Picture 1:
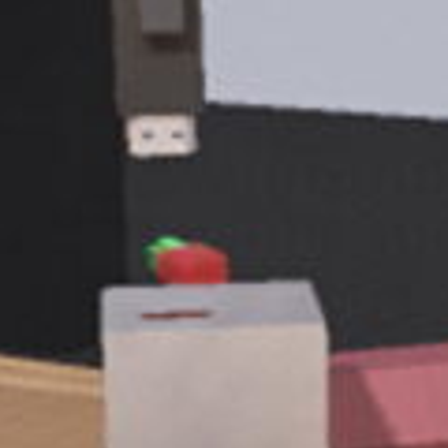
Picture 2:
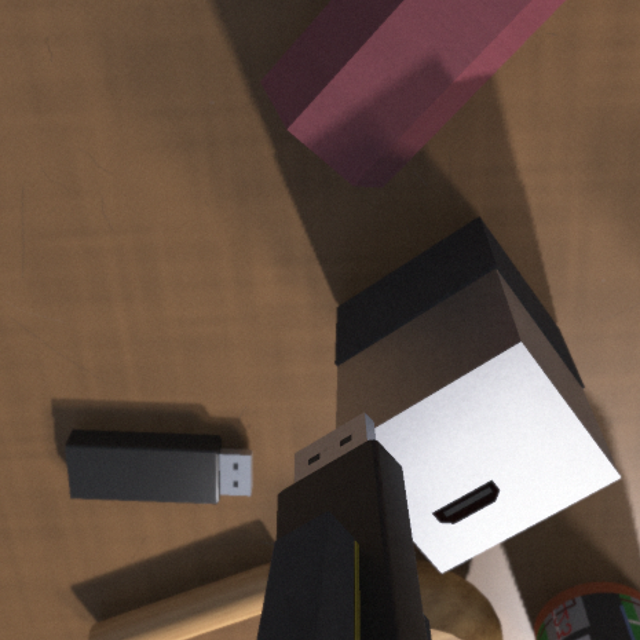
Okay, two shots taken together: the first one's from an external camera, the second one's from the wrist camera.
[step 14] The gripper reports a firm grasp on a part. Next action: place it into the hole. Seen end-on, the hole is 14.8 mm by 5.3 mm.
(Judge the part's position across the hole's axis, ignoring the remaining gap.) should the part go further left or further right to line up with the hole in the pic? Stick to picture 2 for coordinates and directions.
further right
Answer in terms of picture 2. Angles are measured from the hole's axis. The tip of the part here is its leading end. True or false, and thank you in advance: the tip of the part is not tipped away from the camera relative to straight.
True
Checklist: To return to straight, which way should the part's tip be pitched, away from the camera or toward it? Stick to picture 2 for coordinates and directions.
The tip should be pitched 5.6° away from the camera.
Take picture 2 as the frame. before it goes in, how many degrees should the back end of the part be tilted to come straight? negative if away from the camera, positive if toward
+5.6°
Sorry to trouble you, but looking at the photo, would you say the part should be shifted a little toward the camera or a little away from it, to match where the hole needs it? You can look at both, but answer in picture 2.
away
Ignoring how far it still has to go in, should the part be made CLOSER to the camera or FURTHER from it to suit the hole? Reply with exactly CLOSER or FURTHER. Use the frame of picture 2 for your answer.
FURTHER
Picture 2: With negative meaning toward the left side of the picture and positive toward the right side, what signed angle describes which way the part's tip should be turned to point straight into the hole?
+2.6°
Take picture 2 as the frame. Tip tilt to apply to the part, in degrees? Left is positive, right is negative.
-2.6°
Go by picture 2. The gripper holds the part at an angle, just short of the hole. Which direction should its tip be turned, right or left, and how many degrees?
Right, 2.6 degrees
